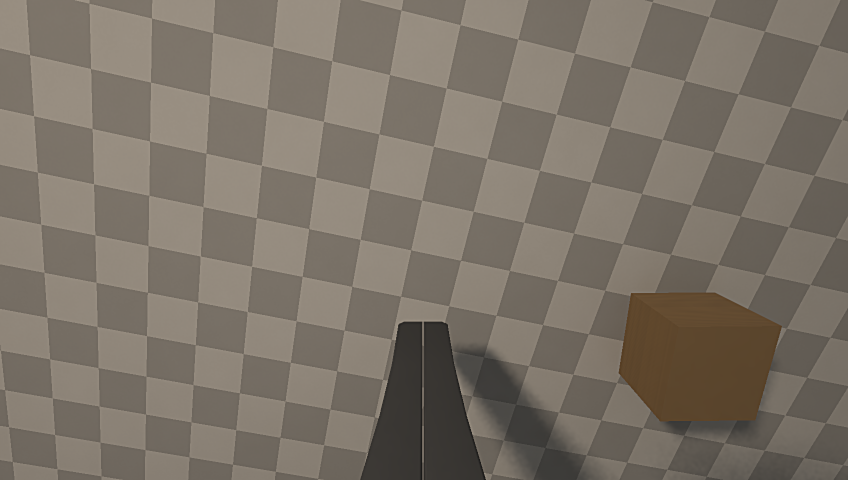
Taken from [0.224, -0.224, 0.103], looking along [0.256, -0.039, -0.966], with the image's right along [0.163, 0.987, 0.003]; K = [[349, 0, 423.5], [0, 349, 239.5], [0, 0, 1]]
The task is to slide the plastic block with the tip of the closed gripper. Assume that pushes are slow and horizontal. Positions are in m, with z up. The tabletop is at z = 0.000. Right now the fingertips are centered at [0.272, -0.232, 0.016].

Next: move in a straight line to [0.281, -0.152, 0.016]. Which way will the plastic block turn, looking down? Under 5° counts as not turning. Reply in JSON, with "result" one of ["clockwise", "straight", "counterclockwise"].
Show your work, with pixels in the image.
The push goes from [423, 327] to [712, 311].
In the image, it goes mostly right.
The center of mass is at [689, 352]. Projected to the push's height, it's at [701, 362].
The push's line passes above the center of mass.
Pushing right, above the center of mass, turns it clockwise.
Answer: {"result": "clockwise"}
